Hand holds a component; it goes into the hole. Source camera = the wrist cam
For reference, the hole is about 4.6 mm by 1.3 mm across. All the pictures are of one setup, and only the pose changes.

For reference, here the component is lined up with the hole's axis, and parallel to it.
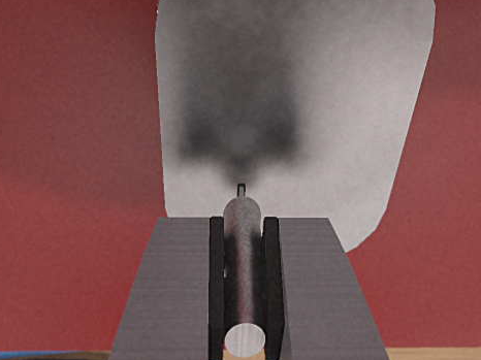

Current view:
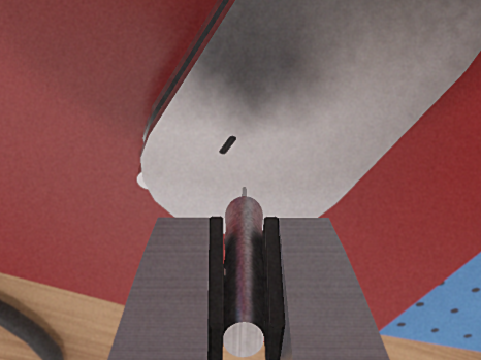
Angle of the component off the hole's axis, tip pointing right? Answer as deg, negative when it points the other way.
+1
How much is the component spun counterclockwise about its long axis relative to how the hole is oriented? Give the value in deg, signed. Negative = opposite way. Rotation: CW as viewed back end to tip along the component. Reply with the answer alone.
+27
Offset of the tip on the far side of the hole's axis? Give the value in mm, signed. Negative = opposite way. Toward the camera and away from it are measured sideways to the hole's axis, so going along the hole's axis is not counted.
+3
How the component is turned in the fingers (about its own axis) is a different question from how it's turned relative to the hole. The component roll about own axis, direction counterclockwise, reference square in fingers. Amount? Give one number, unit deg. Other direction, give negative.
+1
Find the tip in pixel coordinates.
[244, 193]
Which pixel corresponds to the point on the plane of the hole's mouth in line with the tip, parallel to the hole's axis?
[243, 157]

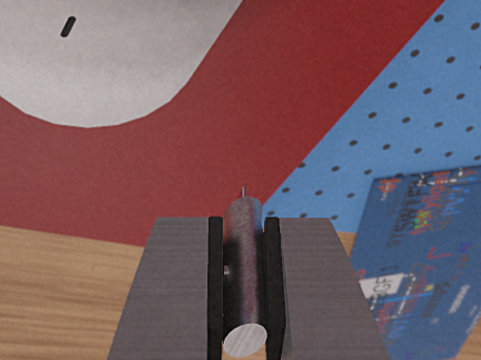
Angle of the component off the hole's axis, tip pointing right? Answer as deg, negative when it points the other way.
+10
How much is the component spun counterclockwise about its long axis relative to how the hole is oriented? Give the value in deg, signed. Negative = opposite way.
+14
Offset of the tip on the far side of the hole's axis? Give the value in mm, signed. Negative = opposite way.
+15
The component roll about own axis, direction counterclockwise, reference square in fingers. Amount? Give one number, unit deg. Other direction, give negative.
-14
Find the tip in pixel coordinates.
[241, 193]
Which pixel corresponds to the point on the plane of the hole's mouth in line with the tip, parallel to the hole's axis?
[210, 74]

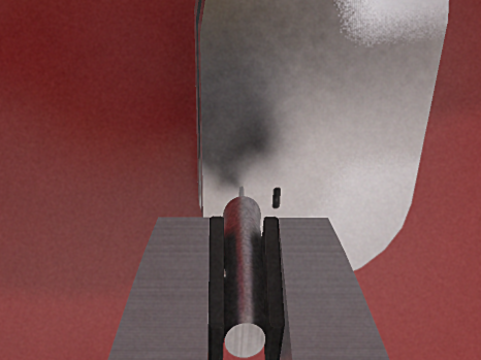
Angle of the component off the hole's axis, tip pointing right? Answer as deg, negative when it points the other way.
+10
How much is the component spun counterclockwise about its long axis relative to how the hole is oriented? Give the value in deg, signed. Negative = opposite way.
0
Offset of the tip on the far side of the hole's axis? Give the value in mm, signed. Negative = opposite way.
-4
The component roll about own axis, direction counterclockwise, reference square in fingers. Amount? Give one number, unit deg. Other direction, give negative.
0
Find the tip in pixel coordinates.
[241, 193]
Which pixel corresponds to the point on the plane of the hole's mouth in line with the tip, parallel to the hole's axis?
[239, 187]

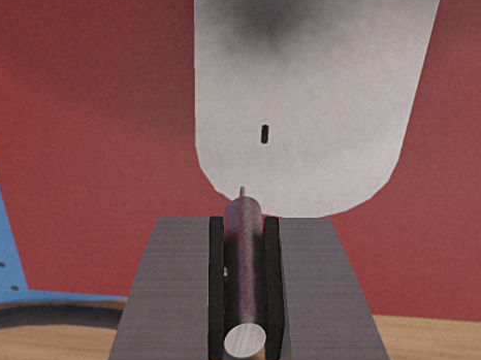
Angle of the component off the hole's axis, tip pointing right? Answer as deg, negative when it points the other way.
-5
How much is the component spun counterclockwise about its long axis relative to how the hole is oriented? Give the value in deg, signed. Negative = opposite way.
-6
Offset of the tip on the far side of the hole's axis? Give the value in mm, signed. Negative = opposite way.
-1
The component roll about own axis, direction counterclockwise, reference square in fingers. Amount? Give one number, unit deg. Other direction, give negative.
-6
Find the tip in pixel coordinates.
[241, 193]
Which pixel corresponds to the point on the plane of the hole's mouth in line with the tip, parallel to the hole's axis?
[247, 128]
